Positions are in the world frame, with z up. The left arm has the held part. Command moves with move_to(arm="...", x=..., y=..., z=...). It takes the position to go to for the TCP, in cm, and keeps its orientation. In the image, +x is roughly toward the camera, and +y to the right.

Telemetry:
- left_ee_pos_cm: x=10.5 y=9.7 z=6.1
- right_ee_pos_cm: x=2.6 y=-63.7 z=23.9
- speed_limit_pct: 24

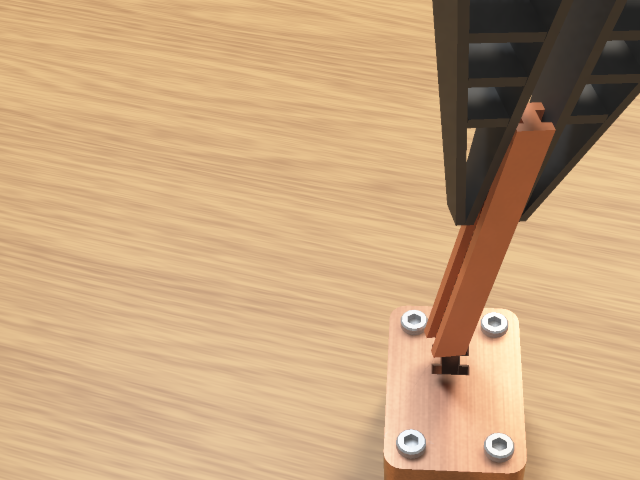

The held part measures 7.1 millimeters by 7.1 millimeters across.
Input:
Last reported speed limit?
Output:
24%

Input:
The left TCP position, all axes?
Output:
x=10.5 y=9.7 z=6.1

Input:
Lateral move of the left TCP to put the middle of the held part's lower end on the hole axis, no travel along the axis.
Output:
move_to(arm="left", x=10.5, y=9.8, z=6.1)
